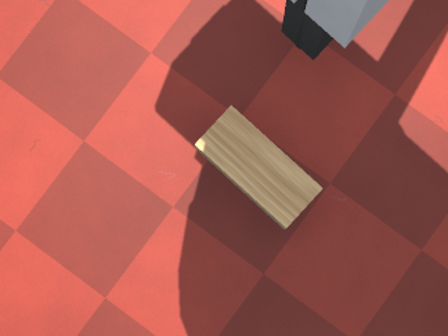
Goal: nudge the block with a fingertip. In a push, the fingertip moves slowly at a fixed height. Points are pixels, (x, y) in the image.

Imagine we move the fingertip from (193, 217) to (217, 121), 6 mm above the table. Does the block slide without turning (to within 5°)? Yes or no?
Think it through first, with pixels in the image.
In the image, it goes mostly up.
The center of mass is at (258, 168).
The push's line passes left of the center of mass.
Pushing up, left of the center of mass, turns it clockwise.
Answer: No
